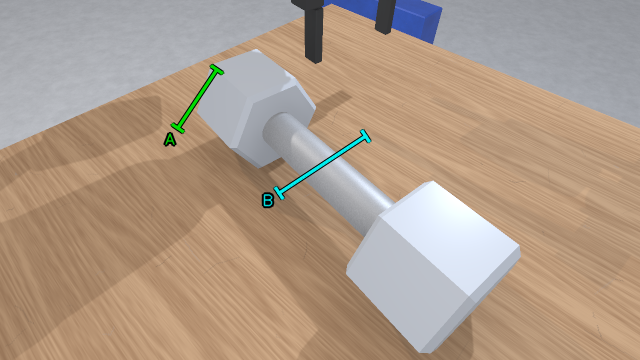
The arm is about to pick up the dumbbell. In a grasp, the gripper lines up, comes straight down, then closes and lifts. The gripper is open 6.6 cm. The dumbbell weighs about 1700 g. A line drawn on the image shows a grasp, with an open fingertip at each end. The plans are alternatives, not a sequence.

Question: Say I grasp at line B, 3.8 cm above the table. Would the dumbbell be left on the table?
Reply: Yes

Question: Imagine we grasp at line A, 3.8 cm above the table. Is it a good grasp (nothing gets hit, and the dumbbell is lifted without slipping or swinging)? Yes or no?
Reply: No
